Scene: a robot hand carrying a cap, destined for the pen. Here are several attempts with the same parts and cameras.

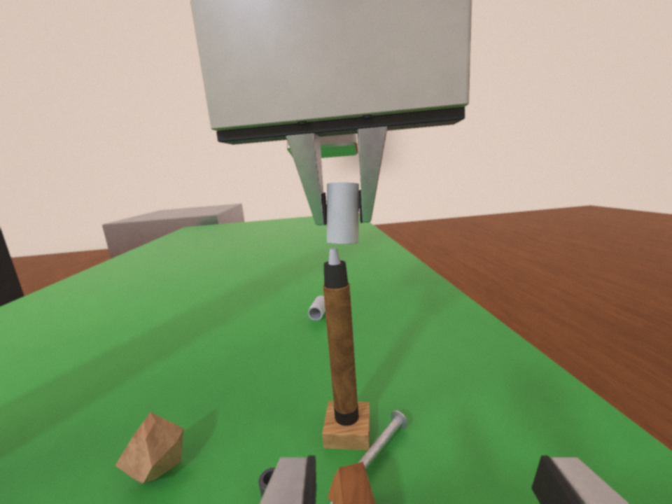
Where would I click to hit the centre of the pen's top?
(333, 248)
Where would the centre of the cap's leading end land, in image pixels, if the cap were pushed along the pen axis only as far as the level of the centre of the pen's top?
(343, 247)
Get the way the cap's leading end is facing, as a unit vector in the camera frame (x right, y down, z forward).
[0.00, 0.99, 0.12]
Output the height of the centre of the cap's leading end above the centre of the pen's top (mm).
3.3 mm

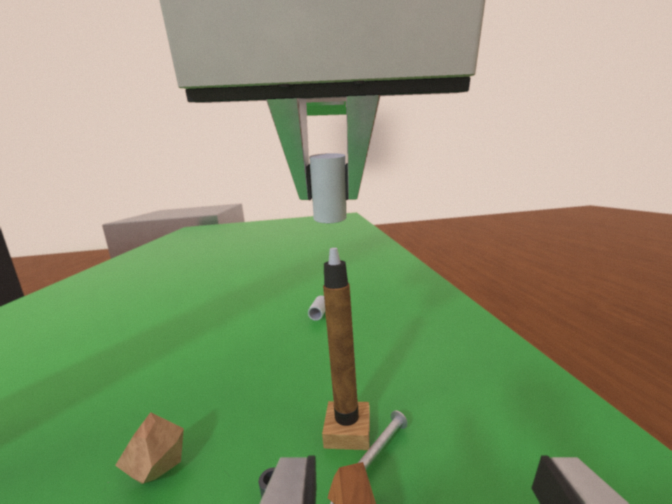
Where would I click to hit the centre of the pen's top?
(333, 248)
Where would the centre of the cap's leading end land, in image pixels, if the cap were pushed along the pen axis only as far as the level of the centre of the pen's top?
(332, 250)
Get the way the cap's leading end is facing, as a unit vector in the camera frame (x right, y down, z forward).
[0.03, 0.91, 0.42]
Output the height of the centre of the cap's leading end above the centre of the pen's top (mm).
19.5 mm

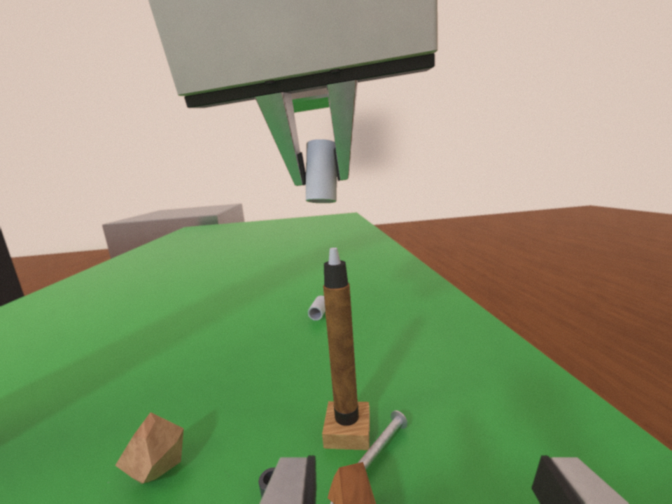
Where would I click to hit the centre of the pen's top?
(333, 248)
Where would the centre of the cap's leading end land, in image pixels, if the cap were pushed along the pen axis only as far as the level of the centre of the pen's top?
(324, 245)
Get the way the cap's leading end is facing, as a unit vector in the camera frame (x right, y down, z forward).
[-0.02, 1.00, 0.02]
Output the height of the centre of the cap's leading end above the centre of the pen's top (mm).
28.3 mm

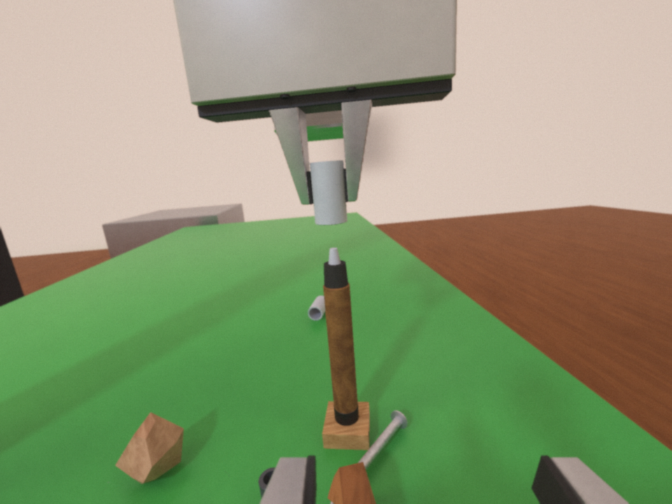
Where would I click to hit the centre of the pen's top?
(333, 248)
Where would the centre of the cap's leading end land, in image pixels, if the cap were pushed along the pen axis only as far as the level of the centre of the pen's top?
(333, 248)
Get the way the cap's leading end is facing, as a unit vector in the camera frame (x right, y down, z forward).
[0.07, 0.97, 0.25]
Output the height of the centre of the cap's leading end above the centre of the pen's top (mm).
16.2 mm

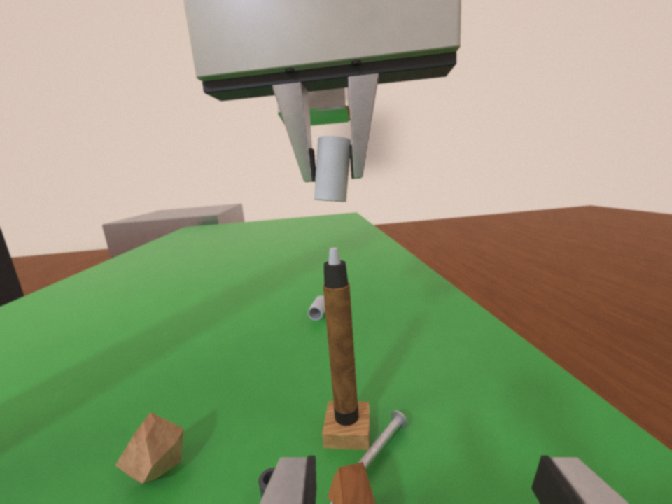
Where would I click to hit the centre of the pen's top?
(333, 248)
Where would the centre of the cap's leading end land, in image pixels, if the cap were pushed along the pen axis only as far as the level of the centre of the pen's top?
(333, 247)
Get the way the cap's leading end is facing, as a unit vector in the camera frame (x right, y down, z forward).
[-0.08, 0.99, 0.14]
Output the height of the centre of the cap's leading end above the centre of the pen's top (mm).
28.9 mm

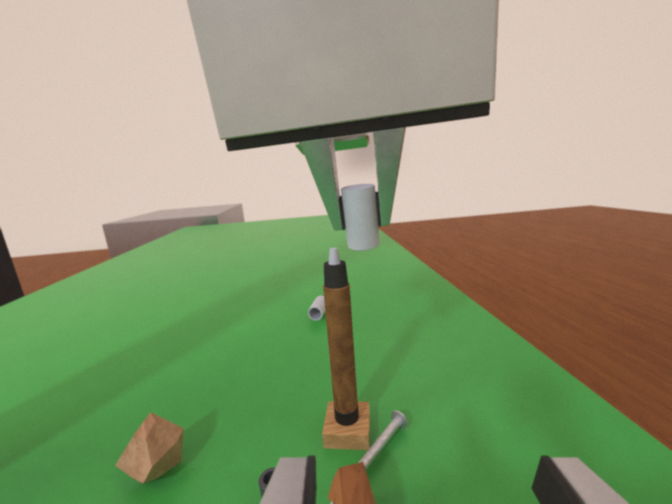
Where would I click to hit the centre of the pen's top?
(333, 248)
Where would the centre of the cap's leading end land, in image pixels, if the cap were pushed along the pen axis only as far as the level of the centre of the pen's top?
(363, 247)
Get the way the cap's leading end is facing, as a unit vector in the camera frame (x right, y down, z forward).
[0.13, 0.93, 0.34]
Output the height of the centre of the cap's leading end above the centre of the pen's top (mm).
1.4 mm

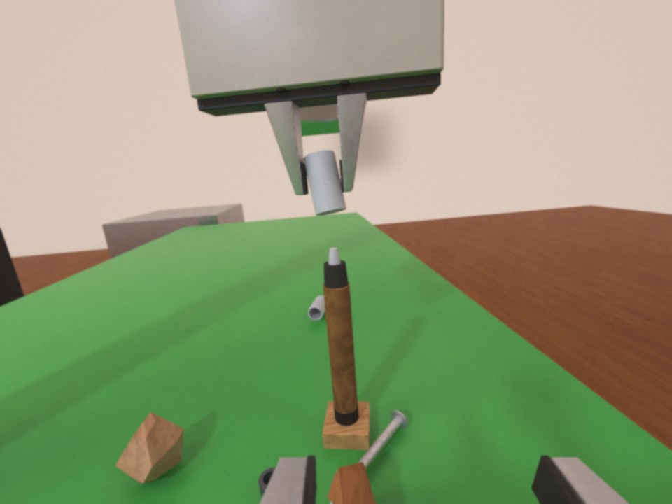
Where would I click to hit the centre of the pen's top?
(333, 248)
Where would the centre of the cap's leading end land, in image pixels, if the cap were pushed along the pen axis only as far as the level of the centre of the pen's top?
(333, 246)
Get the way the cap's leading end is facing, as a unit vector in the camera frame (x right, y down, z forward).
[0.21, 0.98, 0.02]
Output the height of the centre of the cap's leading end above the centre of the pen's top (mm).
21.6 mm
